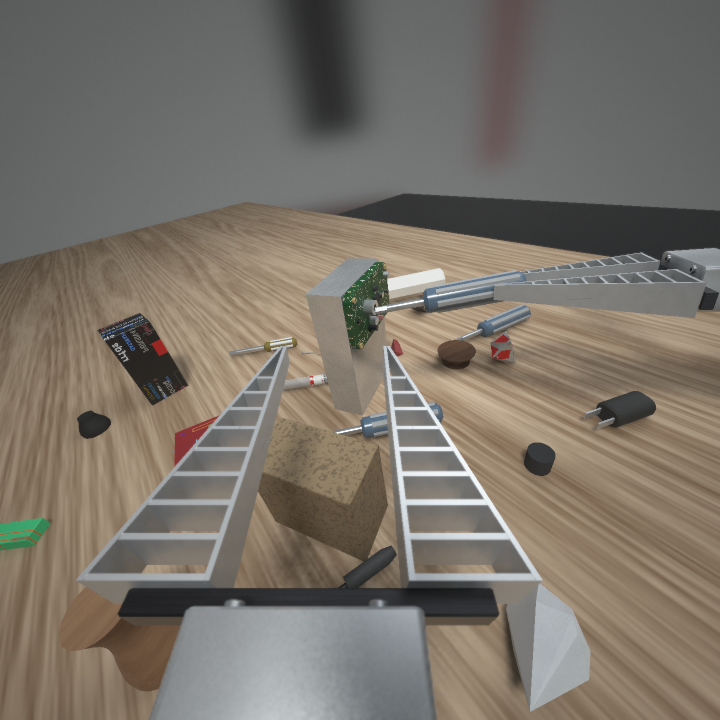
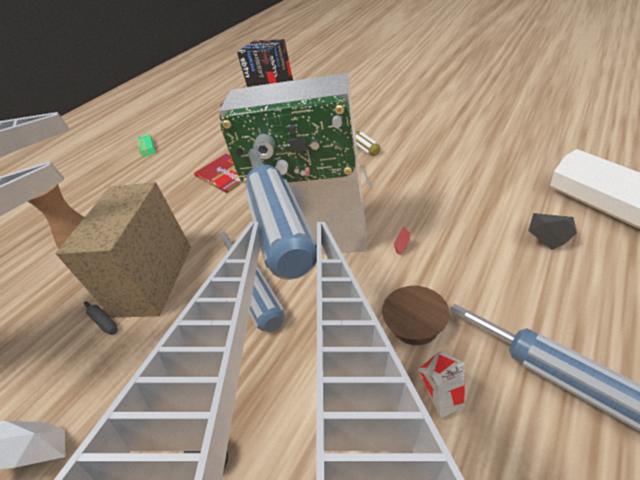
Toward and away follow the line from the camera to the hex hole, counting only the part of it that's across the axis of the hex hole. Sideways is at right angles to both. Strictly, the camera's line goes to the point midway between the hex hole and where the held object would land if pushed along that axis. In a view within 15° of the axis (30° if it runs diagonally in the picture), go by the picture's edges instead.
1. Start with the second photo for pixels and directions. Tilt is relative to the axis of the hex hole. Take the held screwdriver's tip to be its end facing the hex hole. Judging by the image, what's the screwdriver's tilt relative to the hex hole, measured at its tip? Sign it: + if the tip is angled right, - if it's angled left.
-15°
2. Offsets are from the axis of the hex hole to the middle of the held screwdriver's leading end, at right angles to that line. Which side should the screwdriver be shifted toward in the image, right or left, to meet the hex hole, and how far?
Right, 5.0 mm
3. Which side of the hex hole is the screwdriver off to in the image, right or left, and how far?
Left, 5.0 mm
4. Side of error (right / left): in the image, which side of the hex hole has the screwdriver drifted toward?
Left
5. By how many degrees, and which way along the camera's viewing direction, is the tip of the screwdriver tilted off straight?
16° away from the camera
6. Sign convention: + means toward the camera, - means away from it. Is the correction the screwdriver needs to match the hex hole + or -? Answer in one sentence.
The correction is +.
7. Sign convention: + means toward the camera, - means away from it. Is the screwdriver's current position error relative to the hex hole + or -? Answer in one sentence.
The error is -.
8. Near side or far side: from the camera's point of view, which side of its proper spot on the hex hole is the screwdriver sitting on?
Far side
